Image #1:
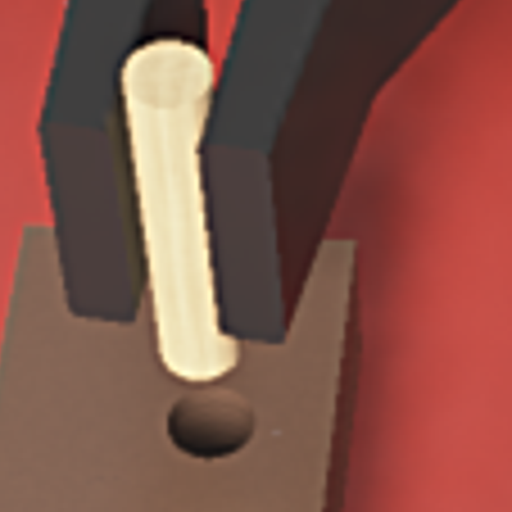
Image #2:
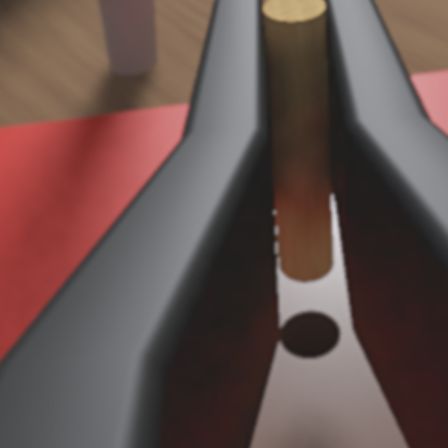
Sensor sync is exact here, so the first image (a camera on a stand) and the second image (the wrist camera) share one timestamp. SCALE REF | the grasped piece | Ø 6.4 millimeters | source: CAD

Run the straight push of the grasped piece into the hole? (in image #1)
Yes. It's lined up and straight, so guide it straight in.
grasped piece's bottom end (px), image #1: x=201, y=346
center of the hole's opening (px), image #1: x=211, y=423
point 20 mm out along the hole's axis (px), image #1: x=191, y=268
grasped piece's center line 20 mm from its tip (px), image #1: x=181, y=183
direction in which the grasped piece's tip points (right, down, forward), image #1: [-0.02, 0.58, 0.81]
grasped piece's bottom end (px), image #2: x=306, y=262
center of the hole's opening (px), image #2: x=310, y=334
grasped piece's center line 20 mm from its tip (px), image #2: x=299, y=108
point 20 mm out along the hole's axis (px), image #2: x=303, y=189
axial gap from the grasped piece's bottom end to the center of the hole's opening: 10 mm
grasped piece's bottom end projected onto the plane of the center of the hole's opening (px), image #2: x=309, y=333
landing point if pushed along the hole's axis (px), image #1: x=211, y=423
